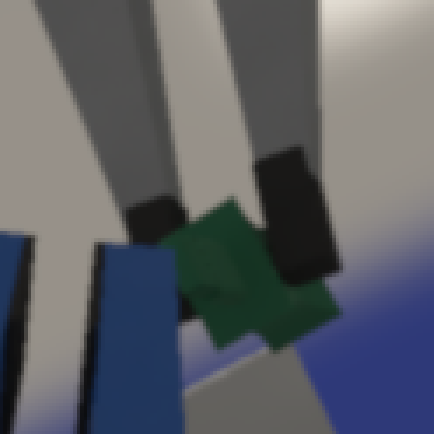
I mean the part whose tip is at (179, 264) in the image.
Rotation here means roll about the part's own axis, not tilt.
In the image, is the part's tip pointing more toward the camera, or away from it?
toward

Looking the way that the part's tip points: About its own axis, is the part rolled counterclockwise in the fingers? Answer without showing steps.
no

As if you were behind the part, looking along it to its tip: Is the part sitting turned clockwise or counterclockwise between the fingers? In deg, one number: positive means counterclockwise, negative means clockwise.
-13

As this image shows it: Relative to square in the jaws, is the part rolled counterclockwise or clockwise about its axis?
counterclockwise

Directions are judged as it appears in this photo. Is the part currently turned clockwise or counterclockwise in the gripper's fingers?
counterclockwise
